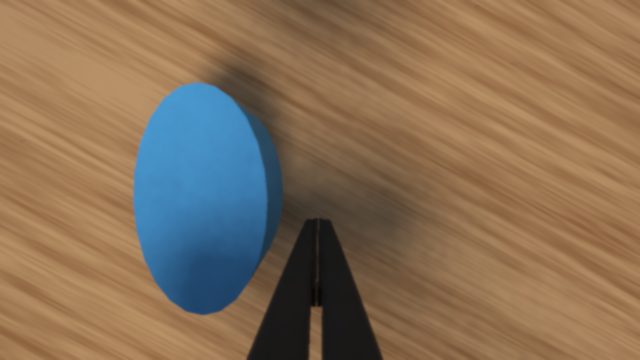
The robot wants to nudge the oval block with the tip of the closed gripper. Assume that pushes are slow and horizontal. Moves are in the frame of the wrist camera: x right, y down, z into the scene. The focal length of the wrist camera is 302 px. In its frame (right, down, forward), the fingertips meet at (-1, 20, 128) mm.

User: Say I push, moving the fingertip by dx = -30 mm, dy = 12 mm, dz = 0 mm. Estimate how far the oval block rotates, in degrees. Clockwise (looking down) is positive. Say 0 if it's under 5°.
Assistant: 21

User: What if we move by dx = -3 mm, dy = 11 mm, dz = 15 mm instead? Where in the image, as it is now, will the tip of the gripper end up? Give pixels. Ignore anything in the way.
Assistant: (311, 244)

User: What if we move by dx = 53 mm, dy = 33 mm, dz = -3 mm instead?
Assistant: (446, 306)

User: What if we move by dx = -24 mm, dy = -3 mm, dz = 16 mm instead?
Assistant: (267, 214)
